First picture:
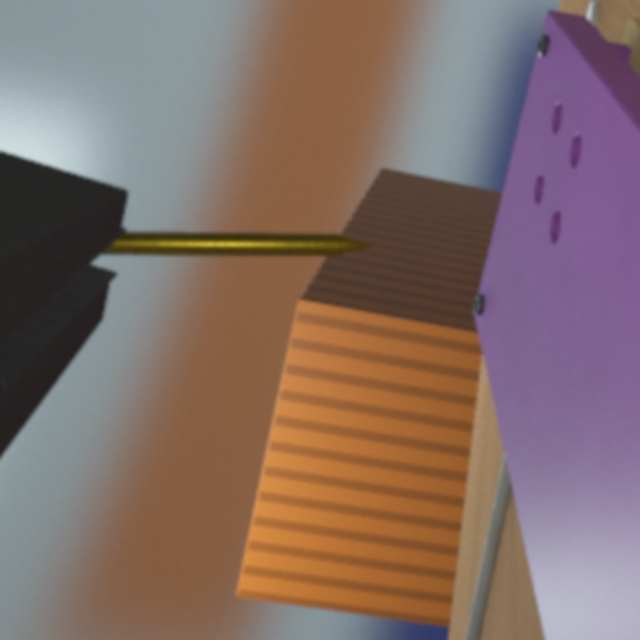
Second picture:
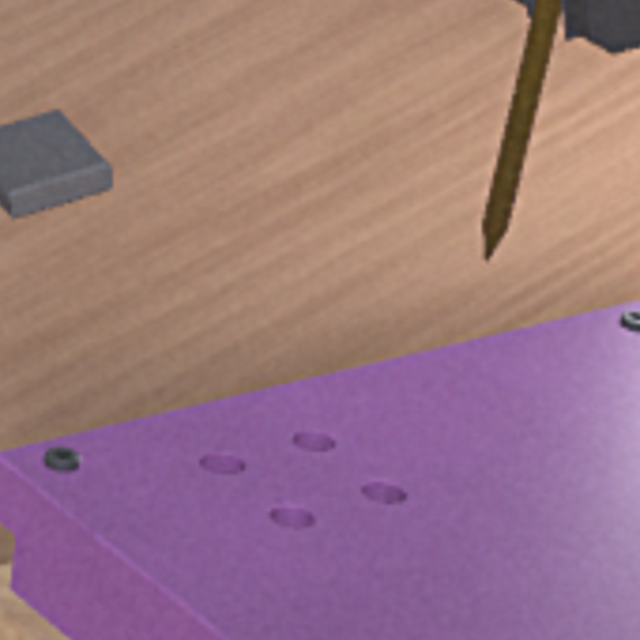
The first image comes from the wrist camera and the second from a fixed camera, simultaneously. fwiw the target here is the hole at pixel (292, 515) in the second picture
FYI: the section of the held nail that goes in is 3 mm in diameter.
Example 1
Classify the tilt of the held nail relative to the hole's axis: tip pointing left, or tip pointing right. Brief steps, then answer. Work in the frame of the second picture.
Tip at [486, 260]
30 mm back along its center line: [544, 20]
If it were straight, that would be at [529, 9]
The difference has a component of 16.2 px right
At about 9.39 px/mm, that's 16.2 / 9.39 = 1.7 mm
Its rear end leans asin(1.7 / 30) = 3° that way, so its tip points left
Answer: Left

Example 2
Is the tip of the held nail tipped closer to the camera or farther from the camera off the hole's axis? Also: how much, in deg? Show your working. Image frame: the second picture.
If it were straight, the held nail would be seen about 65° from end-on
It's seen about 61° from end-on
Its rear end leans 65 - 61 = 4° closer to the camera, so its tip points farther from the camera
Answer: 4 deg farther

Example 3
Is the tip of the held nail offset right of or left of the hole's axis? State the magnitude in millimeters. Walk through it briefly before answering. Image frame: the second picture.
Tip at [486, 260], hole at [292, 515]
Gap along the axis ≈ 27.6 mm
Pushed straight in, it lands at [449, 478]
Its miss has a component of 148.5 px right
Scale that way ≈ 9.0 px/mm
Offset = 148.5 / 9.0 = 16.5 mm
Answer: 16.5 mm right

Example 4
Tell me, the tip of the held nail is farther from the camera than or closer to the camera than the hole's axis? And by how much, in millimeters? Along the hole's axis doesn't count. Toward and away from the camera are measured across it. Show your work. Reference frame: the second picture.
The second picture: tip at [486, 260], hole at [292, 515]
The first picture: tip at [371, 245], hole at [539, 188]
Let g be the gap along the axis, d the offset away from the second picture's camera, and s the offset to the right in the second picture
s ≈ 16.5 mm
In the second picture it looks 30.9 mm out along the axis: 0.87 g + 0.49 d - 0.01 s = 30.9
In the first picture it looks 21.2 mm out along the axis: 0.96 g - 0.25 d - 0.1 s = 21.2
Solving: g = 27.6 mm, d = 14.5 mm
Answer: 14.5 mm farther
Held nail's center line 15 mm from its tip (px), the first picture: [251, 244]
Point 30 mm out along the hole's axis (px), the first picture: [354, 168]
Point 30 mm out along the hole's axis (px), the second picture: [330, 271]
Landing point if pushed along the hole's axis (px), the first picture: [567, 261]

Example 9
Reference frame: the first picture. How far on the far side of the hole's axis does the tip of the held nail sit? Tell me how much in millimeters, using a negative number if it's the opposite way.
-19.0

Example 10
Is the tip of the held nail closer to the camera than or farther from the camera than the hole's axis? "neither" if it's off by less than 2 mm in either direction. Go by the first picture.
Closer
